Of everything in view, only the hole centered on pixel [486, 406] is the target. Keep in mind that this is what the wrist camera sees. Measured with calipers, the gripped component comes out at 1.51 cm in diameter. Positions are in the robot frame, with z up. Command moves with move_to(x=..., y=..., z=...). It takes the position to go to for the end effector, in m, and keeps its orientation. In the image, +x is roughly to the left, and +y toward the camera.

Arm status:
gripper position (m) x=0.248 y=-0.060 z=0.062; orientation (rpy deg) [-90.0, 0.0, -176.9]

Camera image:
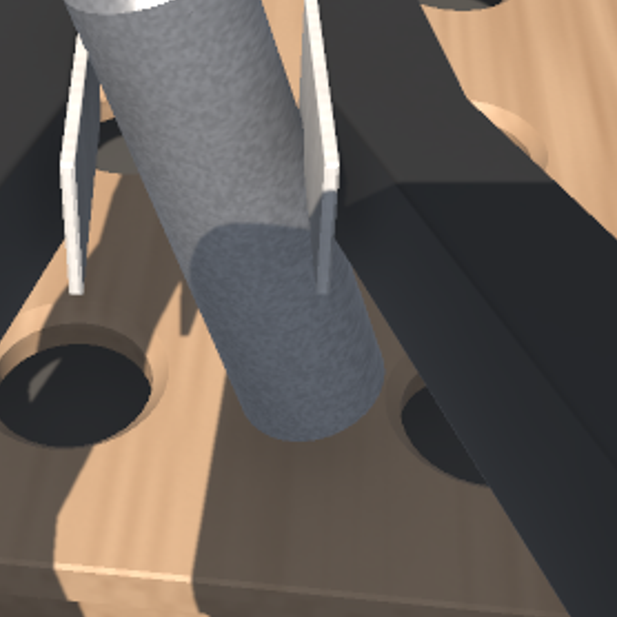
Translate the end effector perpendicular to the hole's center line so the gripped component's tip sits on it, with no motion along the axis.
move_to(x=0.230, y=-0.064, z=0.062)

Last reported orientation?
[-90.0, 0.0, -176.9]
